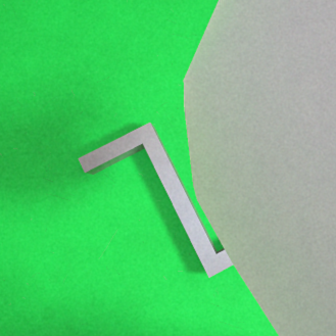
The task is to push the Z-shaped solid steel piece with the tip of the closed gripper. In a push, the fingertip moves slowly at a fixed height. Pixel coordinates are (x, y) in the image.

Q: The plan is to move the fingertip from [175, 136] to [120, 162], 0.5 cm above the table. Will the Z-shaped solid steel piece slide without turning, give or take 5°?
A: No.
